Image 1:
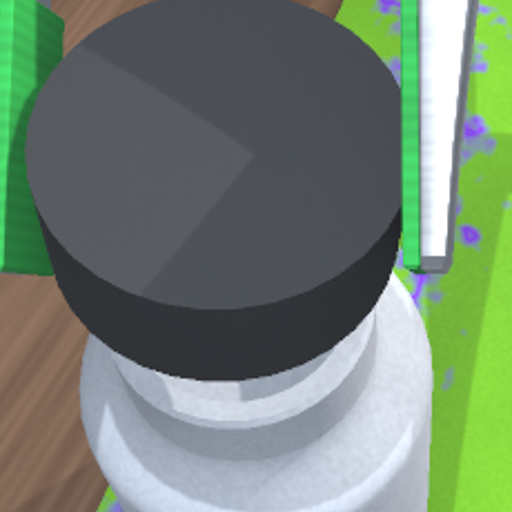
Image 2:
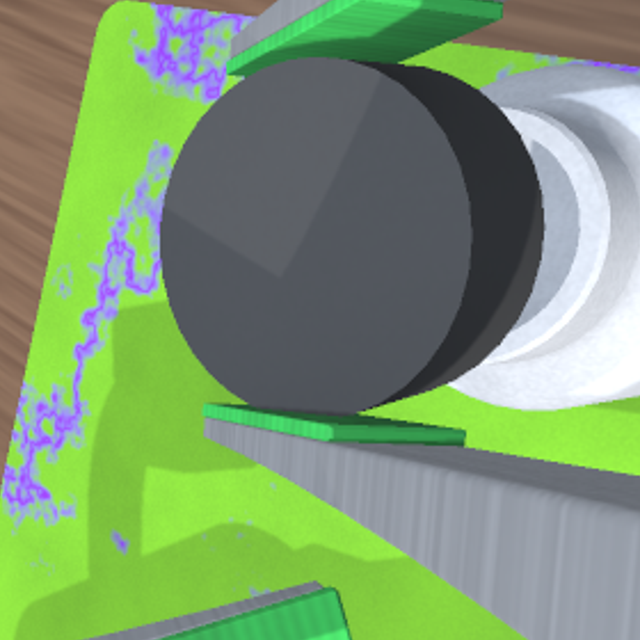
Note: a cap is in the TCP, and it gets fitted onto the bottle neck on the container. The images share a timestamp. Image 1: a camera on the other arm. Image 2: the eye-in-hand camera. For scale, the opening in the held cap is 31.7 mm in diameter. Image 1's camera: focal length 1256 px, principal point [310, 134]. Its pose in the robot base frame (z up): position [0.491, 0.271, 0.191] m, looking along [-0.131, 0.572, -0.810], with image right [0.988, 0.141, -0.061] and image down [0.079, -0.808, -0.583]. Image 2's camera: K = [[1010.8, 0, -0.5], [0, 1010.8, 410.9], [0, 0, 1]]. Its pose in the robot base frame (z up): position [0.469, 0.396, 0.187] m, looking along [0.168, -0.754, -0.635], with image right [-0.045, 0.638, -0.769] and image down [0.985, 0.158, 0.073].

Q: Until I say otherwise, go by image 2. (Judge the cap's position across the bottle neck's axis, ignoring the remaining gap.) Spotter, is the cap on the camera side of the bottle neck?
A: No
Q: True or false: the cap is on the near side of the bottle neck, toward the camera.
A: False
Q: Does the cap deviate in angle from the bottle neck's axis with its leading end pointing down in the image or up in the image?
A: Up
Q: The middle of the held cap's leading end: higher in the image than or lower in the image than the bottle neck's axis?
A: Lower
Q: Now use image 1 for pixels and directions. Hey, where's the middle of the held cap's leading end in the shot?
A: [224, 220]
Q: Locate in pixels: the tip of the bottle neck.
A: [239, 297]
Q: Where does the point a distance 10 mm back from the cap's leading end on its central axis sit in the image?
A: [222, 165]
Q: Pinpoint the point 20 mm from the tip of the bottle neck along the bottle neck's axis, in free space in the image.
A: [217, 202]
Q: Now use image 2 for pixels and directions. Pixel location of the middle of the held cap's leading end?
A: [374, 236]
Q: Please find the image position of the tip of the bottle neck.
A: [465, 236]
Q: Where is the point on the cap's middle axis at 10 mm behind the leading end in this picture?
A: [322, 242]
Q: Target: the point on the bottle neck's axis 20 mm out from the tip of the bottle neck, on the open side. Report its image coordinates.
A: [376, 229]
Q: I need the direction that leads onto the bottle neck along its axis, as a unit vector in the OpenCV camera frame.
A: [0.77, -0.07, 0.63]
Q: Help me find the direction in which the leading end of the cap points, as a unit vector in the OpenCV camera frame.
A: [0.77, -0.17, 0.62]
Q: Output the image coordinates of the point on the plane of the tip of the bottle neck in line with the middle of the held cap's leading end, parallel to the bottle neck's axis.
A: [456, 242]
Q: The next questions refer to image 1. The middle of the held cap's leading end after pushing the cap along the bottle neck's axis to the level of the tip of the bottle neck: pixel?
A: [243, 306]
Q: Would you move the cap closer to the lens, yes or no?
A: No
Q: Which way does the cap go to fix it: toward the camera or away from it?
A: Away from the camera, 1 mm.
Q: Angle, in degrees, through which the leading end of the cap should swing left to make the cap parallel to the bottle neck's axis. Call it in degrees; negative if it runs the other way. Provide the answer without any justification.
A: -5
